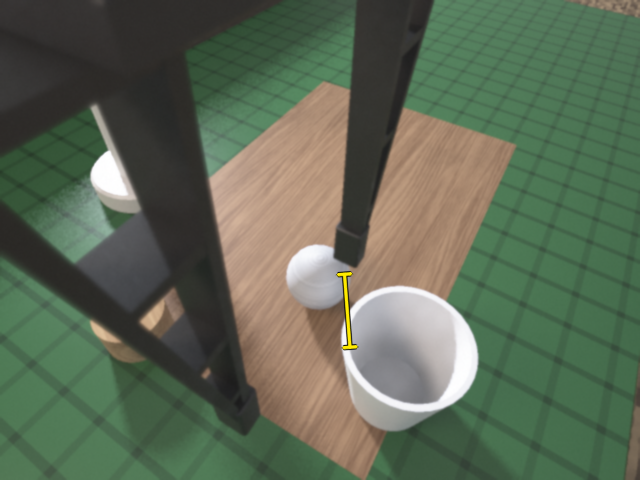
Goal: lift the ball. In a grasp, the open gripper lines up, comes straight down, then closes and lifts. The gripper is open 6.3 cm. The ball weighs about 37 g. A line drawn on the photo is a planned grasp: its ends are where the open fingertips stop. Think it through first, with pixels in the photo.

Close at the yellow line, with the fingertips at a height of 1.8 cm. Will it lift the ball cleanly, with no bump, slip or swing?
Open fingertips: (344, 274) and (349, 347)
Way in: a finger hits the cup at (351, 317).
Answer: No
